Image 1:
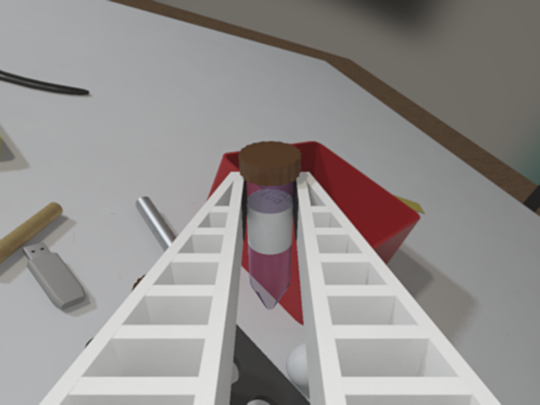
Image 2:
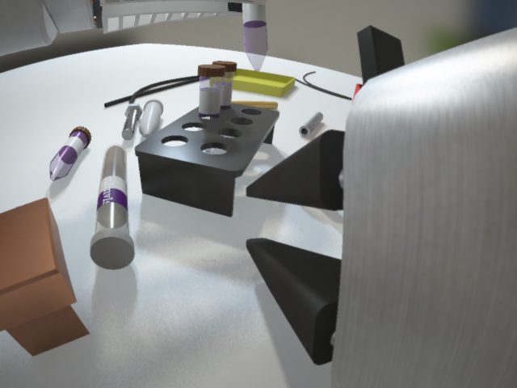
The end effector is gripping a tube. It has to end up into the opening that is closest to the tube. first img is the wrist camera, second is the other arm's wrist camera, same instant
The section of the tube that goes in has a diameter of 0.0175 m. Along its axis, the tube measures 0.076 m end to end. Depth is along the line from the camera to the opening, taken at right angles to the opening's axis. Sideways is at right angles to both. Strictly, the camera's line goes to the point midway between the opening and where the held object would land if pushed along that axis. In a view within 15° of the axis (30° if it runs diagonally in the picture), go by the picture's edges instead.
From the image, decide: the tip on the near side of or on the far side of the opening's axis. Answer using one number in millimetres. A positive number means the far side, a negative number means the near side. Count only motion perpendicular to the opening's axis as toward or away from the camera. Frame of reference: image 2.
-4
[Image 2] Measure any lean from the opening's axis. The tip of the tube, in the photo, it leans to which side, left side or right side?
right
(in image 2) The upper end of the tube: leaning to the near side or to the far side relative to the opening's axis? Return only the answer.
far side
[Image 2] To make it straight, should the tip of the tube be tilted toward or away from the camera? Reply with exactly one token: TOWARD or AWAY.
AWAY
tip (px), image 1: [269, 305]
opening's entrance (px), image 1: [223, 366]
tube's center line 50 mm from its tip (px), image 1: [269, 214]
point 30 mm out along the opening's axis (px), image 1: [243, 329]
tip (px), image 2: [257, 70]
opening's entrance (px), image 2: [241, 121]
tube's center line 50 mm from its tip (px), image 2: [254, 9]
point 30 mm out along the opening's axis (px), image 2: [245, 85]
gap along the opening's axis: 44 mm
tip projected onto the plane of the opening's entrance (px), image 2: [251, 123]
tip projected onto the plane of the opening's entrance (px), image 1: [238, 361]
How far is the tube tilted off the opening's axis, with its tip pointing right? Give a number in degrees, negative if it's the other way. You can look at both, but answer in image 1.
20
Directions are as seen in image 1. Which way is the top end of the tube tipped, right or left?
It's tipped left.
